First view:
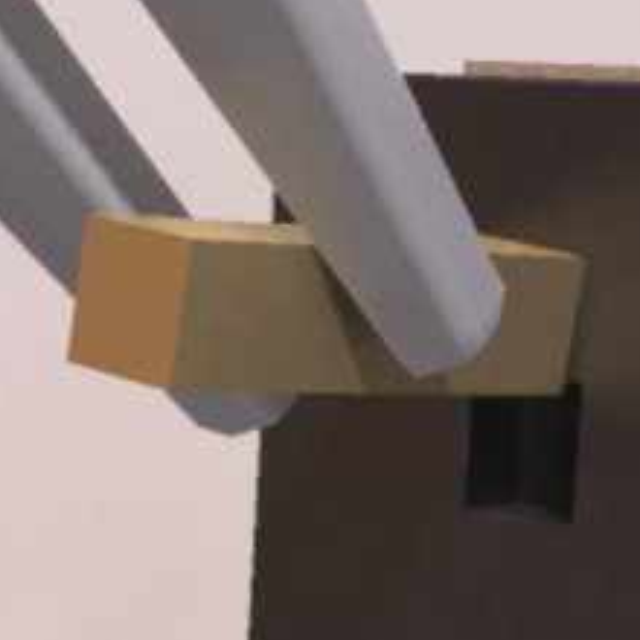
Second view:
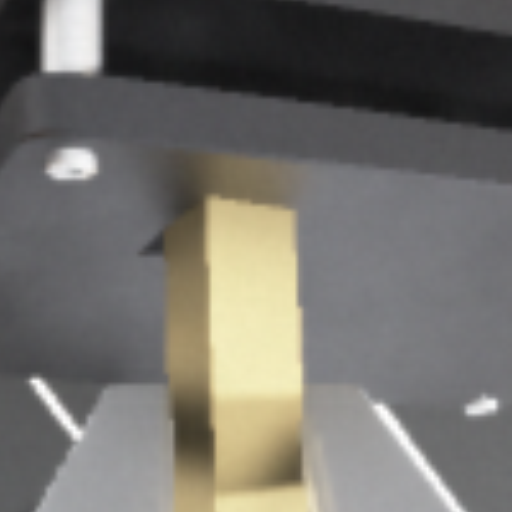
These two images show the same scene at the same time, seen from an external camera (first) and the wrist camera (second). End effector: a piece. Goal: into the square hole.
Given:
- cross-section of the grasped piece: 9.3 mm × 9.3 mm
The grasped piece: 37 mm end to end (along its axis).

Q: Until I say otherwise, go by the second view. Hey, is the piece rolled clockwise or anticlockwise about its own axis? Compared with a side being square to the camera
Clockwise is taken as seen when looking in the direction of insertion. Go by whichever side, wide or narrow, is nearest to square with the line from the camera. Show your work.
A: Across its tip, its midline runs from [185, 213] to [270, 226]
Square to the camera, that would run from [180, 221] to [276, 218]
So it's rolled about 28° clockwise
Answer: clockwise
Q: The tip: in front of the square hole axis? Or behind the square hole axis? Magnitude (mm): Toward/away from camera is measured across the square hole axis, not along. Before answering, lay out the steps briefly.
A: The second view: tip at [228, 219], square hole at [200, 244]
The first view: tip at [520, 313], square hole at [519, 447]
Let g be the gap along the axis, d the offset away from the second view's camera, and s the offset to the right in the second view
s ≈ 2.8 mm
In the second view it looks -2.4 mm out along the axis: 0.95 g + 0.31 d = -2.4
In the first view it looks -9.1 mm across the axis (down is positive): 0.98 d - 0.2 s = -9.1
Solving: g = 0.3 mm, d = -8.7 mm
Answer: in front, 8.7 mm
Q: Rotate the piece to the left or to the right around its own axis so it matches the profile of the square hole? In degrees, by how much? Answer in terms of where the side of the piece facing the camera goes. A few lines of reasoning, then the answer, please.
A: Across its tip, its midline runs from [185, 213] to [270, 226]
Matched to the square hole, that would run from [183, 214] to [272, 224]
So it's rolled about 6° to the right
Answer: left, 6 degrees
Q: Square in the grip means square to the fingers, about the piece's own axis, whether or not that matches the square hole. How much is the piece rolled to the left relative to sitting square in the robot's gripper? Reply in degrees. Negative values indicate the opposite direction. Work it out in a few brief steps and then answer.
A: Across its tip, its midline runs from [185, 213] to [270, 226]
Square in the fingers, that would run from [180, 220] to [276, 218]
So it's rolled about 25° to the right
Answer: -25
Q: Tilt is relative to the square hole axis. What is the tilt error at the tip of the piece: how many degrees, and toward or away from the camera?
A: 2° away from the camera
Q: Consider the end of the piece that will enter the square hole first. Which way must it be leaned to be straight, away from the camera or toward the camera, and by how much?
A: Toward the camera, 2°
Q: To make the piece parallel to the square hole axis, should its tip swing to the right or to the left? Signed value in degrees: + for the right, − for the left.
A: 1
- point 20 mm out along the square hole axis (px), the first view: [320, 461]
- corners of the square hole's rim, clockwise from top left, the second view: [139, 253], [171, 225], [262, 234], [227, 262]
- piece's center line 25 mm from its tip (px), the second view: [237, 471]
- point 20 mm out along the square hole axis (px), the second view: [202, 437]
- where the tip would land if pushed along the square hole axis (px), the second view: [228, 216]
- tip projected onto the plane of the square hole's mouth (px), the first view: [523, 313]
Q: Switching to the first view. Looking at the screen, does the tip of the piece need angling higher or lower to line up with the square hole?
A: Higher
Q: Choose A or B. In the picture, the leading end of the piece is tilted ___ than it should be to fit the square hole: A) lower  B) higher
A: A
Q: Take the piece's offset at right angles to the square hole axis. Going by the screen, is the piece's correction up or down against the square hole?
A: The correction is down on the screen.
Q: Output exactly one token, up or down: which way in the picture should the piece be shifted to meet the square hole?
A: down
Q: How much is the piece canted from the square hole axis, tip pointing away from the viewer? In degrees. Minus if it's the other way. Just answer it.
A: 0
